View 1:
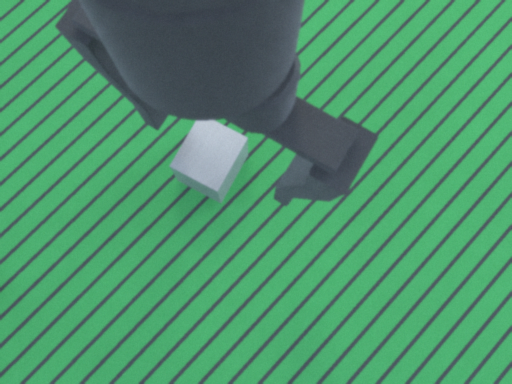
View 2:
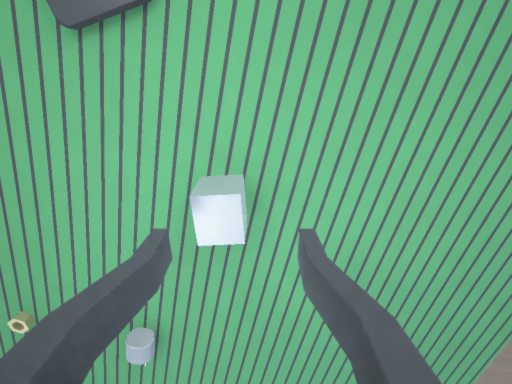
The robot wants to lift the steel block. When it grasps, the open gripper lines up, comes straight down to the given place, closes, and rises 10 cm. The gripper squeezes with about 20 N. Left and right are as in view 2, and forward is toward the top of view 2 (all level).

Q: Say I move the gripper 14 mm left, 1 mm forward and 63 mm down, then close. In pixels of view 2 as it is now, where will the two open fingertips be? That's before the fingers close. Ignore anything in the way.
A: [175, 201] and [271, 201]

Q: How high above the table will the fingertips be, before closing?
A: 9 mm

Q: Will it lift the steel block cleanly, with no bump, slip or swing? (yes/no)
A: yes

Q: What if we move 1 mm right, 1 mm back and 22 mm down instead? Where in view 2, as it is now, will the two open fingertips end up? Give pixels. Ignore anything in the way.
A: [181, 227] and [295, 227]

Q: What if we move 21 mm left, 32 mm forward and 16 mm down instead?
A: [138, 188] and [264, 188]

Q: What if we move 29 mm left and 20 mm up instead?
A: [110, 264] and [252, 264]

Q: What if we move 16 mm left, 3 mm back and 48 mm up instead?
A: [108, 306] and [277, 306]
